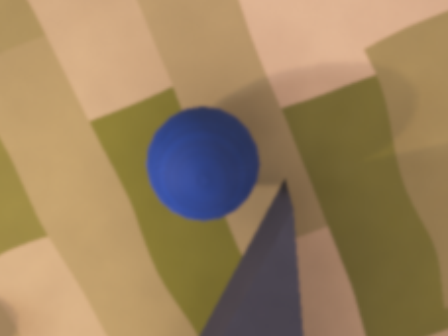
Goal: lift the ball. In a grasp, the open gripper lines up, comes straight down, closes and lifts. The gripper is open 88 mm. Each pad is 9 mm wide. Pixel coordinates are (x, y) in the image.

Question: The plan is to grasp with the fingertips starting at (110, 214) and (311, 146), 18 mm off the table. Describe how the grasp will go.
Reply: It's held firmly, and lifts cleanly.
